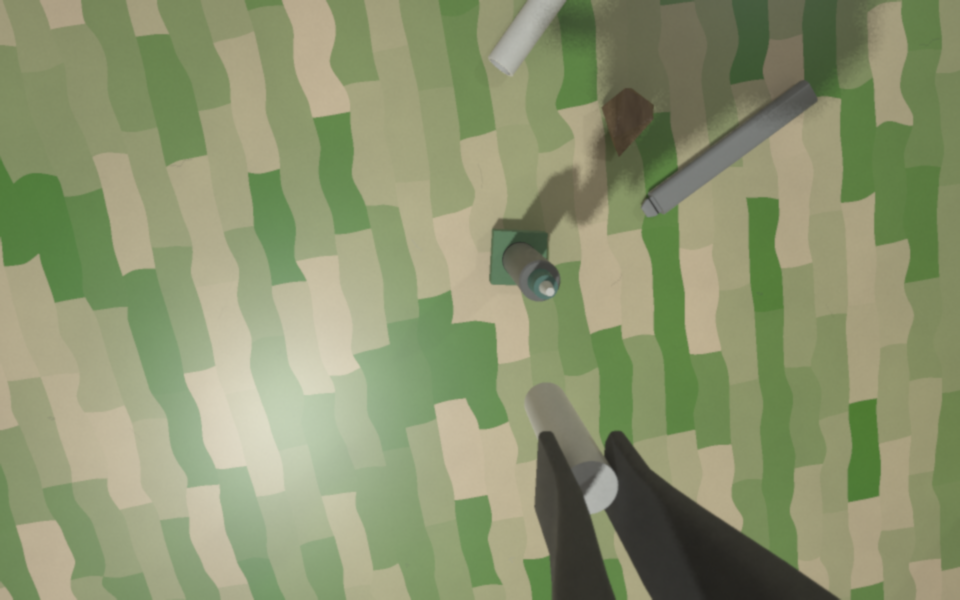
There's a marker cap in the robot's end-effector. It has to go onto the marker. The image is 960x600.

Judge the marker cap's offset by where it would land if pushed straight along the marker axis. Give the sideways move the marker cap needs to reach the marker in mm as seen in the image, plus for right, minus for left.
+4.5 mm
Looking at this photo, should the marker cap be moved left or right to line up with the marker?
It should be moved right.
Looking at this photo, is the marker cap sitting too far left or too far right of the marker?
It's sitting too far left.
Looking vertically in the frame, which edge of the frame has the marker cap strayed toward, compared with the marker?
The bottom edge
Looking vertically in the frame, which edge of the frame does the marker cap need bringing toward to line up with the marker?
The top edge
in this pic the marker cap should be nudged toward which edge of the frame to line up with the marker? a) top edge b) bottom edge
a
